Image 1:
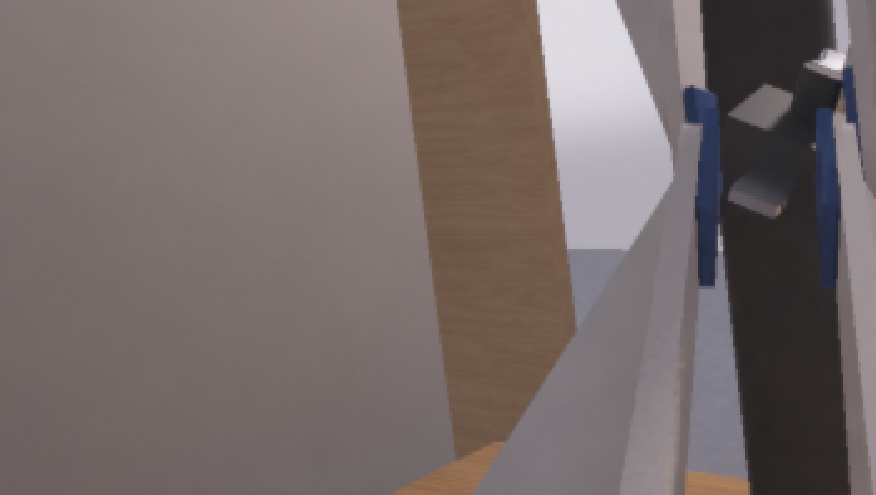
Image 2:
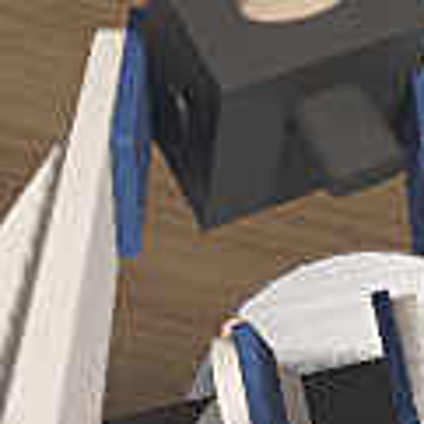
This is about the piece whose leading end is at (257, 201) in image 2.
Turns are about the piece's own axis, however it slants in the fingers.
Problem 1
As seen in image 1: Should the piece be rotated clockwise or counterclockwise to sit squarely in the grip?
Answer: Counterclockwise
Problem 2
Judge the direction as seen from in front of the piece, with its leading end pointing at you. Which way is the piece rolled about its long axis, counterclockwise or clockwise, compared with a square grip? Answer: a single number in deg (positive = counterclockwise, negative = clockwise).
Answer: -27
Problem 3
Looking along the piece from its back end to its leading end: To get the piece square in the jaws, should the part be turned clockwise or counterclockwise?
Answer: Clockwise
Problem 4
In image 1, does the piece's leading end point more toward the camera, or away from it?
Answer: Toward
